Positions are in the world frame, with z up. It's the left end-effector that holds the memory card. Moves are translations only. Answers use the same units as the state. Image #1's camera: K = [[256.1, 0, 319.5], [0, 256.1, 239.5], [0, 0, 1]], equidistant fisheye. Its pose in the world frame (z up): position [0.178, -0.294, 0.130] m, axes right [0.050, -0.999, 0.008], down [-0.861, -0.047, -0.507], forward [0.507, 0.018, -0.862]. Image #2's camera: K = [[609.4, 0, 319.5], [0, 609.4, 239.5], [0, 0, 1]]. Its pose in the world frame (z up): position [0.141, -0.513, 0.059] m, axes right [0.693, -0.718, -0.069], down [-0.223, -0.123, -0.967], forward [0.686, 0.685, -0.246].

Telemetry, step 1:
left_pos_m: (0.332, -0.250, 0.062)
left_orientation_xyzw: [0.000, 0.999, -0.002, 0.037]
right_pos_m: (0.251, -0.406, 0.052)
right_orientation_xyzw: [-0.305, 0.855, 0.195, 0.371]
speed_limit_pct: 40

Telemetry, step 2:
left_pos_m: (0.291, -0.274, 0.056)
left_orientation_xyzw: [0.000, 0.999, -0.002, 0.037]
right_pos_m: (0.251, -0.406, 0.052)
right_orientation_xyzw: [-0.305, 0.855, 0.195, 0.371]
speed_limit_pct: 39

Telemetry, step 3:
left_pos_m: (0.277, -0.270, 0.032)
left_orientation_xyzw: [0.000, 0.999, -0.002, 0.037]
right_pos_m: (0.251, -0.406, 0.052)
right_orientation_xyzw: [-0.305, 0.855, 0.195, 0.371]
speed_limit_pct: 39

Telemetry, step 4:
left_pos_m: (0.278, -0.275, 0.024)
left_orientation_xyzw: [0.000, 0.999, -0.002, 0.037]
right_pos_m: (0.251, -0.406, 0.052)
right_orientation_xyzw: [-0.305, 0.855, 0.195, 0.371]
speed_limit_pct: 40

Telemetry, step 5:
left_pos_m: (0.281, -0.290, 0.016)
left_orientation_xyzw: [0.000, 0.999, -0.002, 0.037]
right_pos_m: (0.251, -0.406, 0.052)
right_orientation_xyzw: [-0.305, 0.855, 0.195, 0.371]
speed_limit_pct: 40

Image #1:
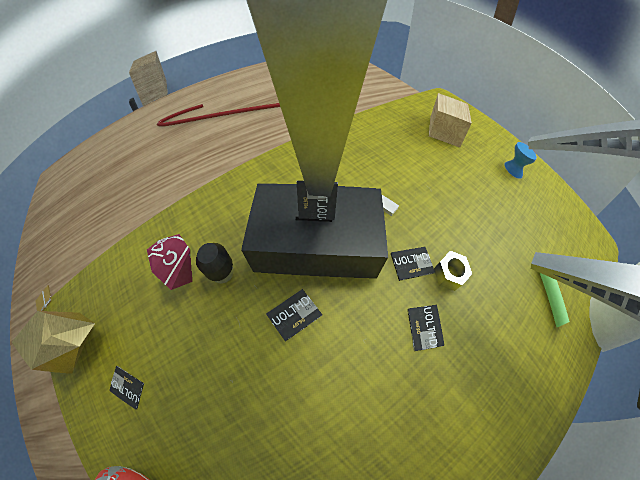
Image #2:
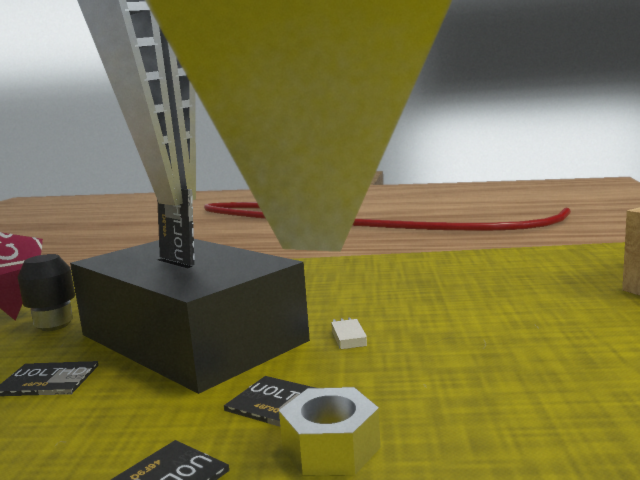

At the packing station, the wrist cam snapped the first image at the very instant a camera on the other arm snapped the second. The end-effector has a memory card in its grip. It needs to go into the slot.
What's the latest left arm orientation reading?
[0.000, 0.999, -0.002, 0.037]
